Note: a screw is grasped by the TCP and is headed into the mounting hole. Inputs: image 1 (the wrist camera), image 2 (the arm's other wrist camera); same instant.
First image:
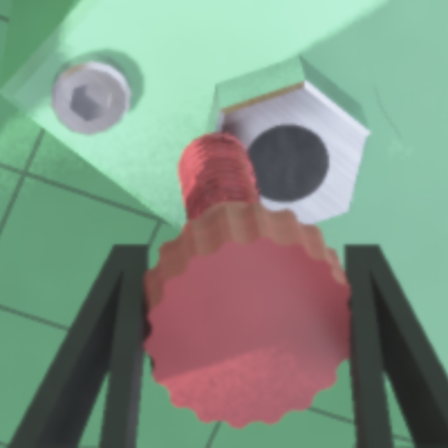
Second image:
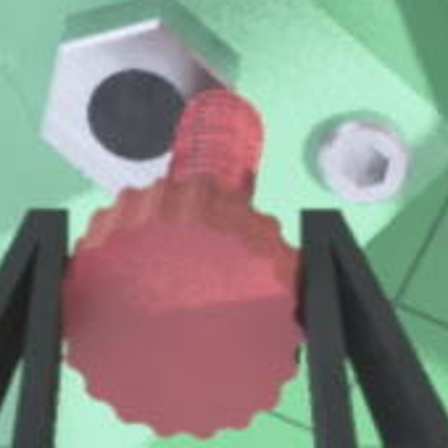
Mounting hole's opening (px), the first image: (286, 163)
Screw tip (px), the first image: (213, 164)
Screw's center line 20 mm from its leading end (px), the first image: (247, 315)
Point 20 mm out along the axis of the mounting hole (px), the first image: (316, 315)
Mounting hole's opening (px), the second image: (137, 115)
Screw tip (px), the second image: (222, 126)
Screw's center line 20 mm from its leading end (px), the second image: (183, 307)
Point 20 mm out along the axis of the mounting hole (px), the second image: (101, 293)
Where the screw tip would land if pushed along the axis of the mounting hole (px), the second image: (222, 124)
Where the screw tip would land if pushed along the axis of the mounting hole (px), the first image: (213, 162)
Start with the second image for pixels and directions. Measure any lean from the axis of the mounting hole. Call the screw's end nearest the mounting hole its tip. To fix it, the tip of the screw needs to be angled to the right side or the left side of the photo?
It needs to be angled to the left side.
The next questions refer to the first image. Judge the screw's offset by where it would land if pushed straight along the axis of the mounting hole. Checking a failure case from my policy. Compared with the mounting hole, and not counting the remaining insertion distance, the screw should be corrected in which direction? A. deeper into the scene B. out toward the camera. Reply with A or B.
A
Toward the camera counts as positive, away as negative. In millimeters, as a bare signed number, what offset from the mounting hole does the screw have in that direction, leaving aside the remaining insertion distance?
1.3
